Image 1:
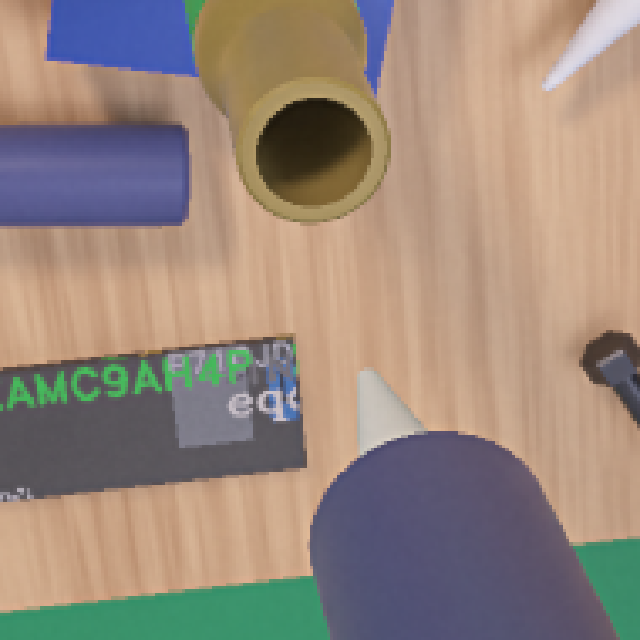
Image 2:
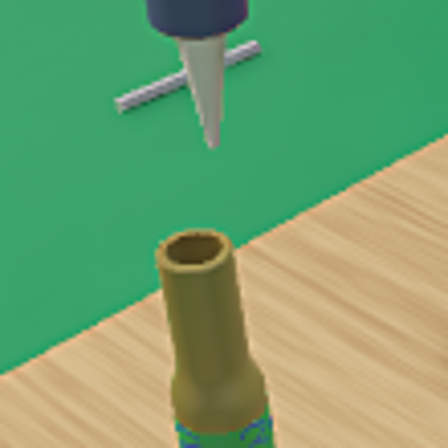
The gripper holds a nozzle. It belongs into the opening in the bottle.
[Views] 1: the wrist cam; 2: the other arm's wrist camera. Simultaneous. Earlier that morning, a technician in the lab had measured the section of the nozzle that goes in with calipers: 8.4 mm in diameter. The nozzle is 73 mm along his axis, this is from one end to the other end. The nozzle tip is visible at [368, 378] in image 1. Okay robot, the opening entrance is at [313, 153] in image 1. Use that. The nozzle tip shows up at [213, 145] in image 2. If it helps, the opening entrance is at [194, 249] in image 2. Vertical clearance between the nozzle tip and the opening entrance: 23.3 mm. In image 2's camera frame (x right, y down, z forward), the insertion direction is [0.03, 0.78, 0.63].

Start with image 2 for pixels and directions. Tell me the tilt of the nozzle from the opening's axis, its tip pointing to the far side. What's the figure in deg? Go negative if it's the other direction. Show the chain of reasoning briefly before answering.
If it were straight, the nozzle would be seen about 60° from end-on
It's seen about 61° from end-on
Its tail end leans 61 - 60 = 1° to the far side, so its tip points to the near side
Final answer: -1
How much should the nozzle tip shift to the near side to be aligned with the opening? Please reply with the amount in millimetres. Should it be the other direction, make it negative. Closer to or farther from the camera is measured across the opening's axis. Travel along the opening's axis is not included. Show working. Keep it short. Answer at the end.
Image 2: tip at [213, 145], opening at [194, 249]
Image 1: tip at [368, 378], opening at [313, 153]
Let g be the gap along the axis, d the offset away from image 2's camera, and s the offset to the right in image 2
s ≈ 5.7 mm
In image 2 it looks 15.4 mm out along the axis: 0.84 g + 0.54 d - 0.01 s = 15.4
In image 1 it looks 16.9 mm out along the axis: 0.35 g - 0.66 d + 0.66 s = 16.9
Solving: g = 23.3 mm, d = -7.6 mm
Final answer: -7.6
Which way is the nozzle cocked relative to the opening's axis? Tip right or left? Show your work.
Tip at [213, 145]
20 mm back along its center line: [200, 28]
If it were straight, that would be at [195, 29]
The difference has a component of 4.5 px right
At about 6.76 px/mm, that's 4.5 / 6.76 = 0.7 mm
Its tail end leans asin(0.7 / 20) = 2° that way, so its tip points left
Final answer: left
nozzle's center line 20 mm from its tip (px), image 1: [422, 520]
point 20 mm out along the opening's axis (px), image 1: [343, 244]
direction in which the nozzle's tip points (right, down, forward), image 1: [-0.04, -0.41, 0.91]
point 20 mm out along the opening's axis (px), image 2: [176, 144]
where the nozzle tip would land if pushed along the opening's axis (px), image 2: [233, 268]
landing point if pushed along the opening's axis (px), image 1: [331, 256]
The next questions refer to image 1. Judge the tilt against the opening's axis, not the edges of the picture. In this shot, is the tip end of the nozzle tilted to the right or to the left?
It's tilted to the left.
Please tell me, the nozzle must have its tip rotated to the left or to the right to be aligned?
To the right.
